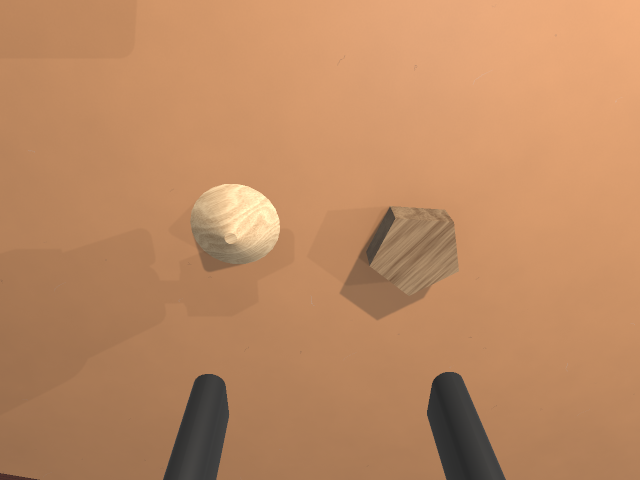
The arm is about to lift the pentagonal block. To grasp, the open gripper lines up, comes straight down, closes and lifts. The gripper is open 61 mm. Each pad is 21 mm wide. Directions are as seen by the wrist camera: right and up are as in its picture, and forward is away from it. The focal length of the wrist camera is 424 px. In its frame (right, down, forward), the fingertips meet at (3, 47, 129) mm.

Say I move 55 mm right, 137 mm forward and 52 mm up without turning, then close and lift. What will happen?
It's held firmly, and lifts cleanly.

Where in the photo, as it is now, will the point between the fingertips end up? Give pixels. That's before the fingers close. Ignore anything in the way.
(411, 233)

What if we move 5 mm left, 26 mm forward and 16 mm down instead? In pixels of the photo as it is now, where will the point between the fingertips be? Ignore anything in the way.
(314, 413)

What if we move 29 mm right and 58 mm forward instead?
(391, 347)

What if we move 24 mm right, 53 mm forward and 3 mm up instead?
(383, 343)

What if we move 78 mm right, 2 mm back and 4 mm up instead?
(588, 385)

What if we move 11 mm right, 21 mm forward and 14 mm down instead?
(359, 413)

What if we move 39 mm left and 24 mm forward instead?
(220, 371)
